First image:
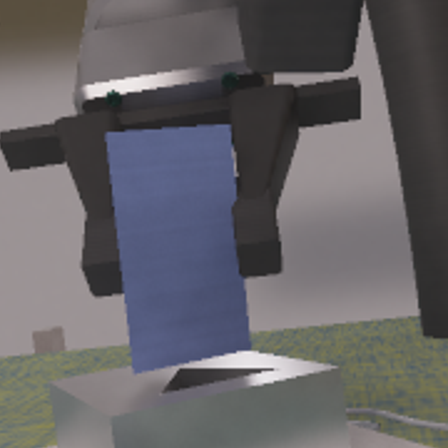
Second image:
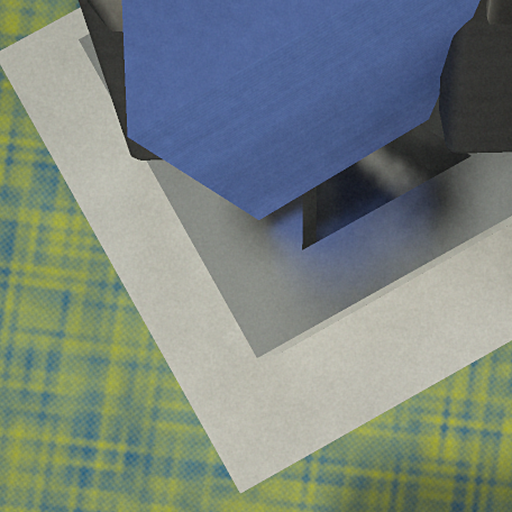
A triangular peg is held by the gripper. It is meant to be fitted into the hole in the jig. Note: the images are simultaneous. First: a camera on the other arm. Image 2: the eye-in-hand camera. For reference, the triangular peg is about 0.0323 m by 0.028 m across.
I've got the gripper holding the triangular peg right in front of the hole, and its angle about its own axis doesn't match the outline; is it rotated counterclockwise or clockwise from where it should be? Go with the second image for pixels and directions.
It's rotated 1.6° counterclockwise from where it should be.
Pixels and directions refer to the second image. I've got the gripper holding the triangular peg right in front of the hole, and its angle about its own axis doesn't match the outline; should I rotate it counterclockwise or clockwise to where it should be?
Rotate it 1.6° clockwise.
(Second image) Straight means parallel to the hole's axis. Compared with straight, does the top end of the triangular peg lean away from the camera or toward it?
toward
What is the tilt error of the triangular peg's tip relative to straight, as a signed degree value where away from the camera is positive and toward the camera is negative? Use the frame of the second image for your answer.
+4.9°
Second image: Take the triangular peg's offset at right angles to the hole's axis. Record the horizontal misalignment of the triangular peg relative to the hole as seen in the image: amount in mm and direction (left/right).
6.1 mm left
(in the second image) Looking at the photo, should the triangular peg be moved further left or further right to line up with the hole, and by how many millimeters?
Further right, 6.1 mm
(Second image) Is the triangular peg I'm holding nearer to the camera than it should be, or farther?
It's farther than it should be.
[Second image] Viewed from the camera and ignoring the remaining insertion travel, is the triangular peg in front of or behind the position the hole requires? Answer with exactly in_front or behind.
behind
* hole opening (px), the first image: [208, 376]
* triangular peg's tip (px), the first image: [179, 355]
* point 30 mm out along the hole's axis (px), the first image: [192, 257]
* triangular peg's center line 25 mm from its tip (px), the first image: [168, 259]
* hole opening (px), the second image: [359, 154]
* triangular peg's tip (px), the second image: [314, 119]
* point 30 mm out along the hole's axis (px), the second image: [351, 82]
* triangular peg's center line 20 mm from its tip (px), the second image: [303, 77]
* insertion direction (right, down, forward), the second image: [-0.02, 0.01, 1.00]
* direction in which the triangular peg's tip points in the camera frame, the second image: [-0.05, -0.07, 1.00]
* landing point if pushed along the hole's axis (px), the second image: [317, 130]
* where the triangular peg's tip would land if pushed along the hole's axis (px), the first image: [181, 376]
